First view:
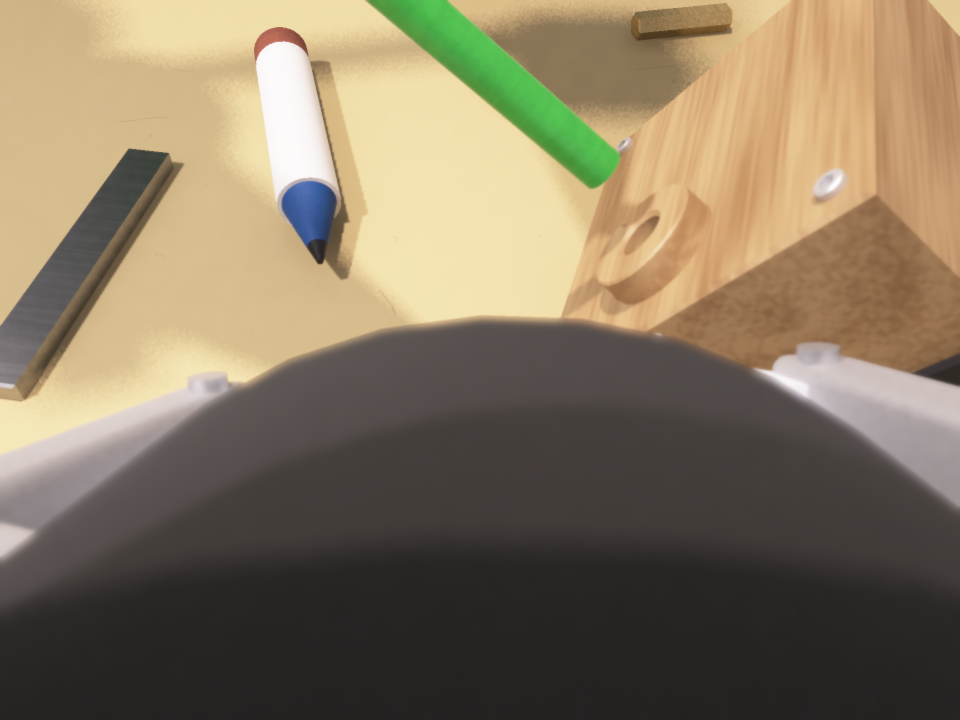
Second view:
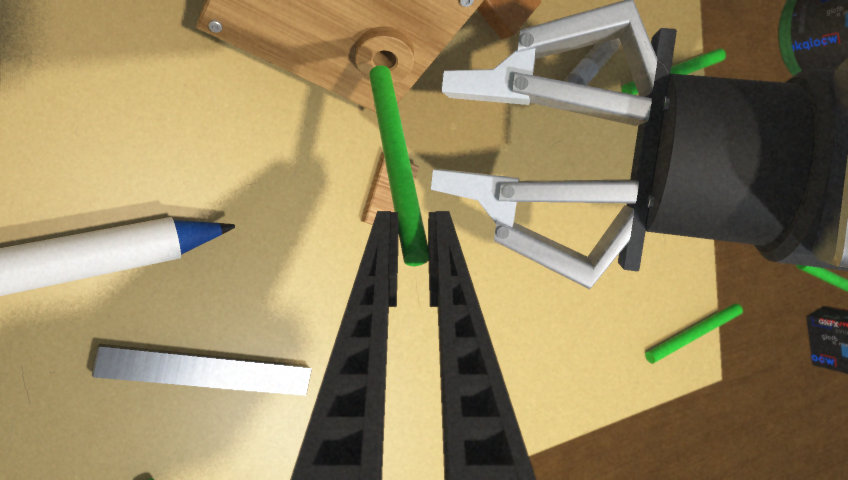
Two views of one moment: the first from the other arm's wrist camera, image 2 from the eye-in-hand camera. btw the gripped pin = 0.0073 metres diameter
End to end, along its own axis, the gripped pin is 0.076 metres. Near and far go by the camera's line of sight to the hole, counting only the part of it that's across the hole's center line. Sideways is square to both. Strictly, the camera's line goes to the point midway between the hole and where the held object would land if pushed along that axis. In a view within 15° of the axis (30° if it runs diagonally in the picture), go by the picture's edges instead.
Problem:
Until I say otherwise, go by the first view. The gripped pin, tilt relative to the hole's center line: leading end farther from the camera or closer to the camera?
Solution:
Farther

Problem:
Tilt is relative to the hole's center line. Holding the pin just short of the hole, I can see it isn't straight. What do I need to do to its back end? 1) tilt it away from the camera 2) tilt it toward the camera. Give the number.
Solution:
1
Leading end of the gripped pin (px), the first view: [602, 170]
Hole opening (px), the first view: [638, 233]
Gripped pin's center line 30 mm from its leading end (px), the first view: [460, 46]
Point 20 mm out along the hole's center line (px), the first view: [548, 155]
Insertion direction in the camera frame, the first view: [0.77, 0.56, 0.30]
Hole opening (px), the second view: [384, 61]
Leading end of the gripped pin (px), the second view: [379, 74]
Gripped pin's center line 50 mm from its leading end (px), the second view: [402, 186]
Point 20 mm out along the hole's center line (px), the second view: [382, 100]
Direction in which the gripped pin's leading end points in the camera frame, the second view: [-0.16, -0.80, 0.57]
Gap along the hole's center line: 11.3 mm
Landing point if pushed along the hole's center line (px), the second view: [380, 52]
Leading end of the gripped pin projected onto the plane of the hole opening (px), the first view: [652, 213]
